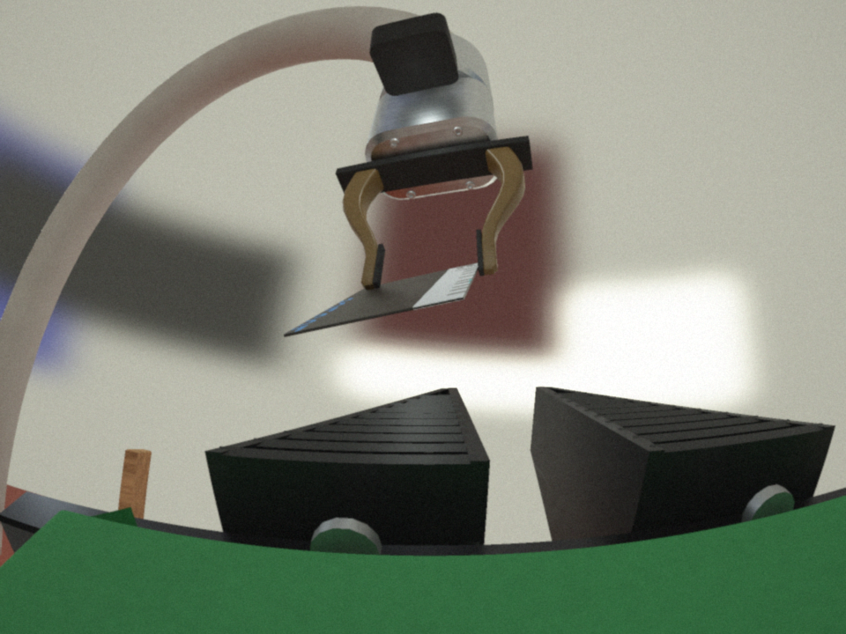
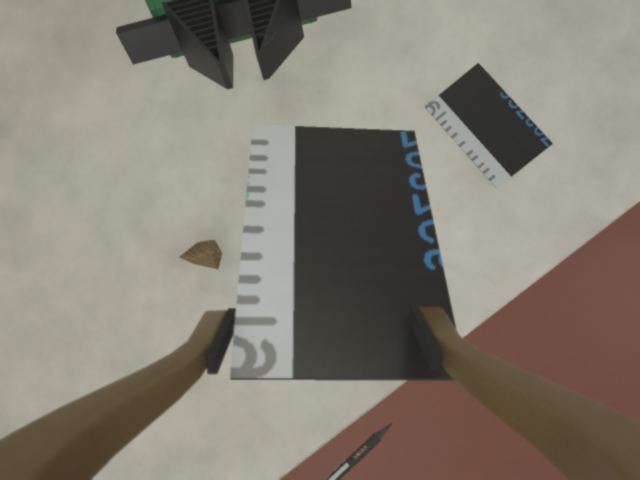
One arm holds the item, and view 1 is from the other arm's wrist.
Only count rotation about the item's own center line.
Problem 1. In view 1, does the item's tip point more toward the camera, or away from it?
toward

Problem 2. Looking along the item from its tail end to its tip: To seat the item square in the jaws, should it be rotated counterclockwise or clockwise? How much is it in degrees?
4.8° counterclockwise
